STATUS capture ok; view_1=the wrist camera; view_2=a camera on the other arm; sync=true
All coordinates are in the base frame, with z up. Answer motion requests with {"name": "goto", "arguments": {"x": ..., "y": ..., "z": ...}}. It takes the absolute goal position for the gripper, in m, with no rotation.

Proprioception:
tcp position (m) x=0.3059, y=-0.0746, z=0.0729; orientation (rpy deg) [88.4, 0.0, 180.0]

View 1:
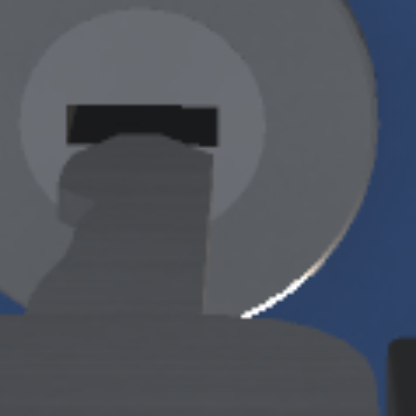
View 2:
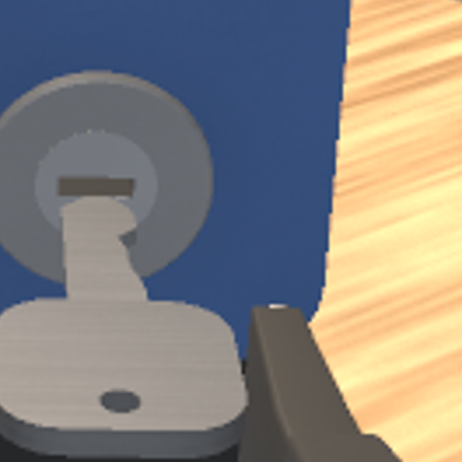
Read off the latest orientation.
[88.4, 0.0, 180.0]
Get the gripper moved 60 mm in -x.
{"name": "goto", "arguments": {"x": 0.2459, "y": -0.0746, "z": 0.0729}}
